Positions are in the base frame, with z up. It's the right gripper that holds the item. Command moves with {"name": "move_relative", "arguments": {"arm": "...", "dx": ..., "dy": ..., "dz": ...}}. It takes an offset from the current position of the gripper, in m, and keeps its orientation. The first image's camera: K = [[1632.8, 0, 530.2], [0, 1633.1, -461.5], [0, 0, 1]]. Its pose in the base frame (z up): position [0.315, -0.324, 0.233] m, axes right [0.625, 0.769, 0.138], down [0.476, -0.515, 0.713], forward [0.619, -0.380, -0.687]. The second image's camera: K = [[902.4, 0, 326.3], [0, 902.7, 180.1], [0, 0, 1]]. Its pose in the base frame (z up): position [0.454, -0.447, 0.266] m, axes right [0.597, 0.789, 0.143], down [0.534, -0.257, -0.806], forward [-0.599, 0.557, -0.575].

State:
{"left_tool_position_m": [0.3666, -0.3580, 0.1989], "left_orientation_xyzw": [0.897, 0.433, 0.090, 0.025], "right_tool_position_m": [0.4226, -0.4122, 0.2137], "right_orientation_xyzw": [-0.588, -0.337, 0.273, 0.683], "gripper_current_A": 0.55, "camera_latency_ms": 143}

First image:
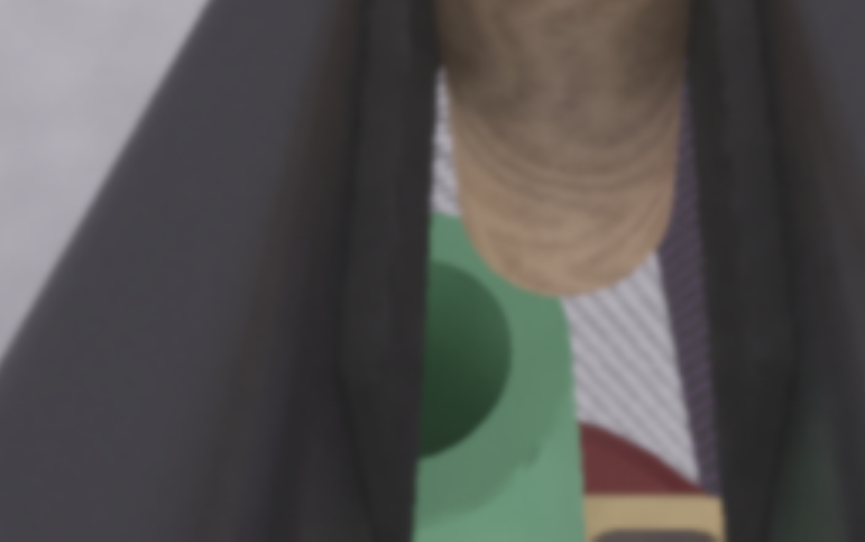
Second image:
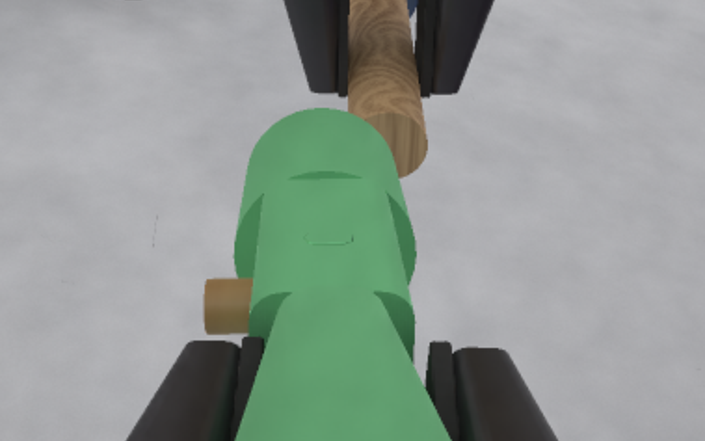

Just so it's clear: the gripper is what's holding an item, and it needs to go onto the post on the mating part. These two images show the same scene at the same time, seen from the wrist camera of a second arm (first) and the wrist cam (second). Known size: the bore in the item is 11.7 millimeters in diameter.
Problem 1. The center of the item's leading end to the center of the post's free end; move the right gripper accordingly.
{"name": "move_relative", "arguments": {"arm": "right", "dx": -0.0047, "dy": 0.0154, "dz": -0.0026}}
